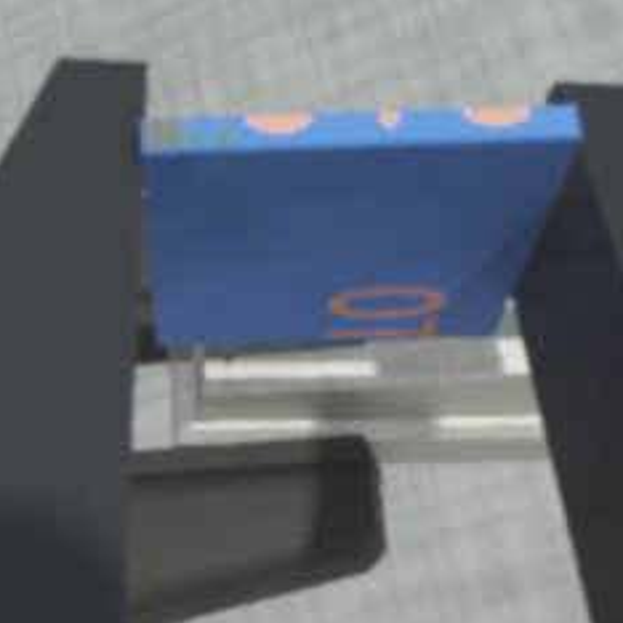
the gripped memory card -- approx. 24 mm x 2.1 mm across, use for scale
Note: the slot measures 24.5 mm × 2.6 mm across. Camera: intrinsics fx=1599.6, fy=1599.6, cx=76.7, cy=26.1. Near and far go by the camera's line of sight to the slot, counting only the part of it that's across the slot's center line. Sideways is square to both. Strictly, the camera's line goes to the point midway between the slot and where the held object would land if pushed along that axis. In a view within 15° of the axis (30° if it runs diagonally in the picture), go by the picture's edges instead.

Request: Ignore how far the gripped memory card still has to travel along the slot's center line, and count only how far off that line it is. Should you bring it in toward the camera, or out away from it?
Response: Out away from it
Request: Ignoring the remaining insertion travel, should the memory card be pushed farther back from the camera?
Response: Yes.
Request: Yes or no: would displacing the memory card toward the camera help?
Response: No
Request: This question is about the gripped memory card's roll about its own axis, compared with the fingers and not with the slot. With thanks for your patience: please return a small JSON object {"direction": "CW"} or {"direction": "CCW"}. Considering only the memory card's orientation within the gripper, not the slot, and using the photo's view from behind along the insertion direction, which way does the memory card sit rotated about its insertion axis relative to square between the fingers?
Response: {"direction": "CCW"}
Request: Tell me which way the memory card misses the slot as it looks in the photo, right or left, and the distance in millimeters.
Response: Left, 5 millimeters
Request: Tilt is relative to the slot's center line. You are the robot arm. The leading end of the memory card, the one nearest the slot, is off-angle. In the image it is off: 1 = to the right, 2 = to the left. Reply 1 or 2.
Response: 1
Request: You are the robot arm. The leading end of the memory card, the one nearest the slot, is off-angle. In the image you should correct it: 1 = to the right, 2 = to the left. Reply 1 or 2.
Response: 2
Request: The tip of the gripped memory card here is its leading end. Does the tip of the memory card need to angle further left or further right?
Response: Further left
